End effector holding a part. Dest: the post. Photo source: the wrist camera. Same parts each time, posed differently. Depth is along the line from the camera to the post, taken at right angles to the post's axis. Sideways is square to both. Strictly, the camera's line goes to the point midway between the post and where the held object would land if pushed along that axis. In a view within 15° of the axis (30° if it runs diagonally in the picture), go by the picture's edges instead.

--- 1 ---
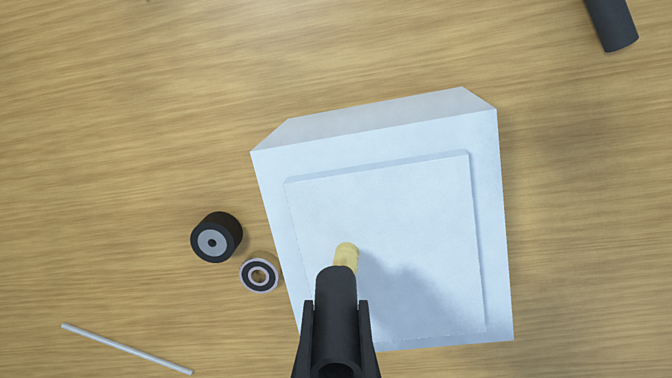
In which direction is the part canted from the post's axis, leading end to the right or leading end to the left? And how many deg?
left, 7 degrees

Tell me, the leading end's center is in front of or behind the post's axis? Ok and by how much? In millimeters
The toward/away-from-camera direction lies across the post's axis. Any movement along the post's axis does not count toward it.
in front, 1 mm
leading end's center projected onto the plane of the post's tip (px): (337, 271)

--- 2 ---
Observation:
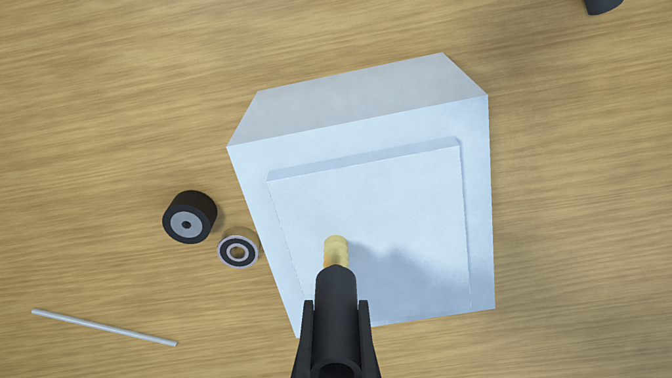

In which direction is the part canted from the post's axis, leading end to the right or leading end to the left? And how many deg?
0 degrees

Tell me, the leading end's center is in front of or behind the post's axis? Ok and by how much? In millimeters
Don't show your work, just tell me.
0 mm
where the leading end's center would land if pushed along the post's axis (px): (335, 272)

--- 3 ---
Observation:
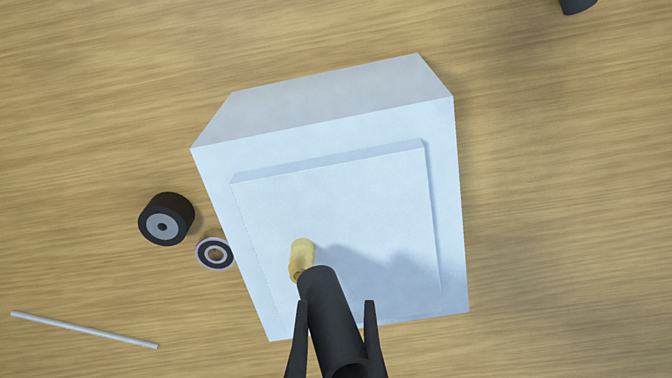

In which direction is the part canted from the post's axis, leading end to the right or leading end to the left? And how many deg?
left, 16 degrees

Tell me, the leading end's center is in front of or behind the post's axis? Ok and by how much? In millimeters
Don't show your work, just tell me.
in front, 1 mm
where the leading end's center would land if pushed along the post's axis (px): (316, 275)

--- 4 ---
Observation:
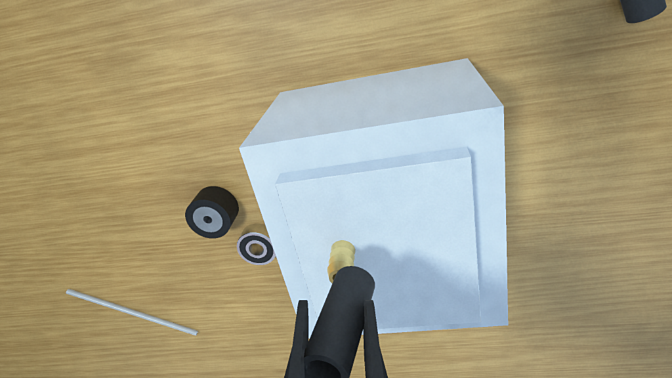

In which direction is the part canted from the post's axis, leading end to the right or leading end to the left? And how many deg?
right, 10 degrees

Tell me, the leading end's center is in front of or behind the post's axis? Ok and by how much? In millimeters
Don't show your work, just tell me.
in front, 3 mm
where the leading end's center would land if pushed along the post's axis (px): (355, 275)

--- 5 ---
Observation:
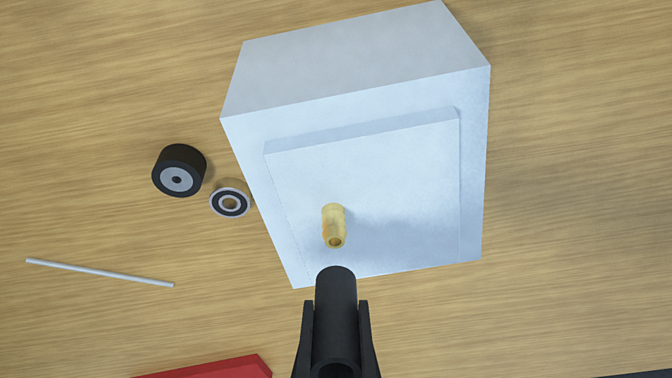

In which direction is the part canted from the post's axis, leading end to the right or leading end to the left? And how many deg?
right, 2 degrees

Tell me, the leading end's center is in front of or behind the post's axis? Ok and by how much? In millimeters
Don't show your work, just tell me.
behind, 4 mm
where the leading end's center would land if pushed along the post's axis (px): (334, 248)

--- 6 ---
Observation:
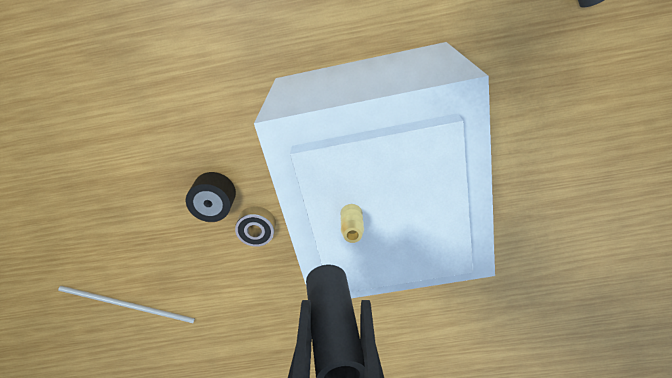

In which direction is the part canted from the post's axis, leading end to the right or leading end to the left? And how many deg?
left, 8 degrees

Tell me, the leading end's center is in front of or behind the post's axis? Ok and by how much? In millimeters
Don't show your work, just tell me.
0 mm
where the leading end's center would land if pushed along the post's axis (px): (327, 235)

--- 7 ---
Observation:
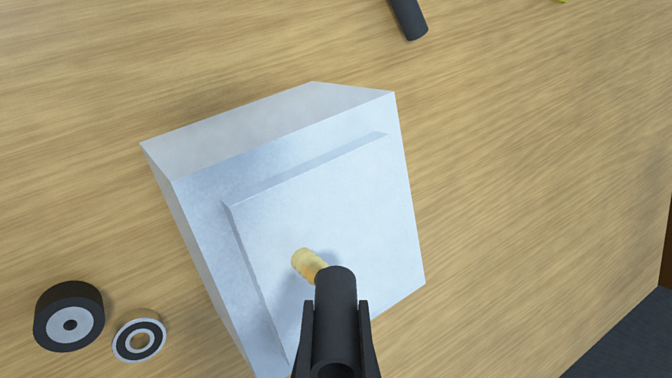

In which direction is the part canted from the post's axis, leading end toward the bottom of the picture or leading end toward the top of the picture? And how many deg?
up, 31 degrees

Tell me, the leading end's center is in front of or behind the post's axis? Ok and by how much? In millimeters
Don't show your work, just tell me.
behind, 2 mm
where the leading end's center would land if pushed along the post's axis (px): (330, 276)

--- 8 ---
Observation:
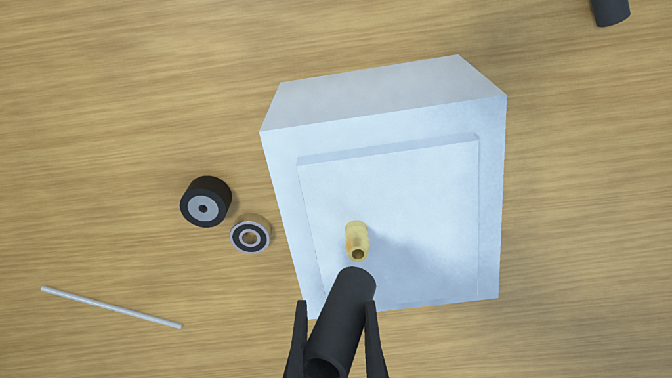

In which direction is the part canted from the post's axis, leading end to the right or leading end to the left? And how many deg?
right, 17 degrees

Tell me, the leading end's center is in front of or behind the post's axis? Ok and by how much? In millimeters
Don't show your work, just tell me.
in front, 1 mm
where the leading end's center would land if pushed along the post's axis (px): (354, 253)
